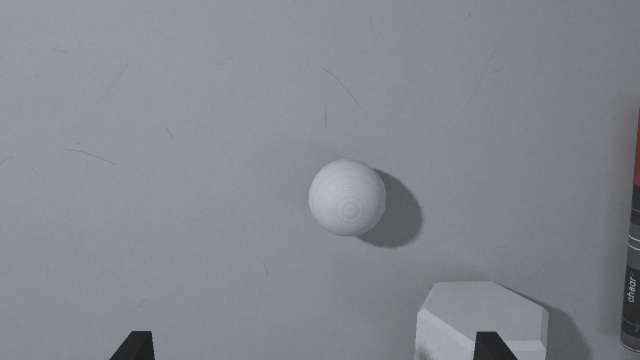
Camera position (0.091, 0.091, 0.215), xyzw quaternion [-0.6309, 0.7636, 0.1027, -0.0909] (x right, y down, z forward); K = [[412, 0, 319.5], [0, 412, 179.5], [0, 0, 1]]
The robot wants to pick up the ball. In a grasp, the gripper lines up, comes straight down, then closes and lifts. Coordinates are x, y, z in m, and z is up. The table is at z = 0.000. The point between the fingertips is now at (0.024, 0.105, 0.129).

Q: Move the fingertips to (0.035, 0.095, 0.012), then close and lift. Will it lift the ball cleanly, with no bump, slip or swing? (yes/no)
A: yes

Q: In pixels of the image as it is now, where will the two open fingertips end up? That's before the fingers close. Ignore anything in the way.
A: (252, 177) and (405, 177)

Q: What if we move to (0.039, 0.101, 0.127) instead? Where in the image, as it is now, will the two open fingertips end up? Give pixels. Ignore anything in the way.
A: (153, 292) and (479, 293)

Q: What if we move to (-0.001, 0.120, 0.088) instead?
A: (176, 342) and (393, 342)
